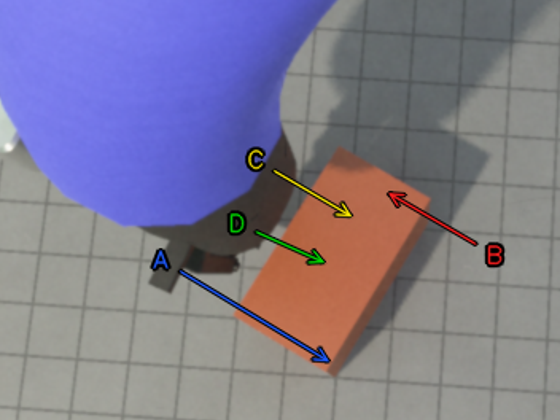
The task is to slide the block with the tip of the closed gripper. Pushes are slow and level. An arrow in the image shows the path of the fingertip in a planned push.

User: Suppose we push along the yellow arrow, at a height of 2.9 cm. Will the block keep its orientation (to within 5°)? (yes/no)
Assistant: no

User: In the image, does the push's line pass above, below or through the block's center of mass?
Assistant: Above it

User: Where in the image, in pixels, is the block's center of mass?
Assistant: [336, 266]

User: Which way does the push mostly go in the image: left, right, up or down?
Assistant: right
